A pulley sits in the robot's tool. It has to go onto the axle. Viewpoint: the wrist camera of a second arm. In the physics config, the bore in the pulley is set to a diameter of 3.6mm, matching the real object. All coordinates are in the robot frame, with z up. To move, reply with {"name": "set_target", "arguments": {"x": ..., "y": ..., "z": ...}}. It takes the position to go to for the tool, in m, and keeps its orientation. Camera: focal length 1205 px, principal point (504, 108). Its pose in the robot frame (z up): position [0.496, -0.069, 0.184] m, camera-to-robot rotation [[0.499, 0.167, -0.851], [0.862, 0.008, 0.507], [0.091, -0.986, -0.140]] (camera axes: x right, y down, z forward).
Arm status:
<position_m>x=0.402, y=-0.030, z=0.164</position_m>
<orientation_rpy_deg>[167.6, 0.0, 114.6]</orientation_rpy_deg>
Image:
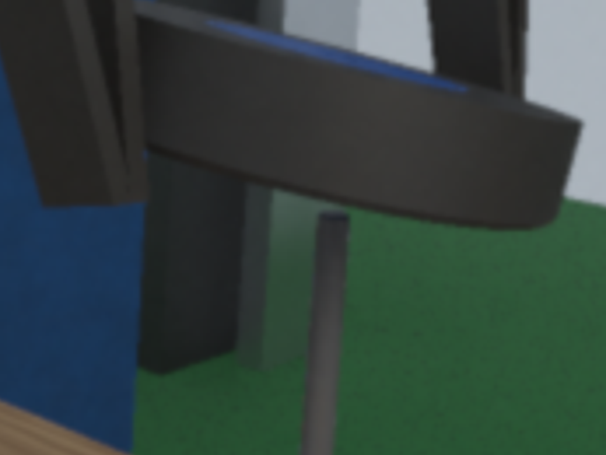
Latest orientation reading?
[167.6, 0.0, 114.6]
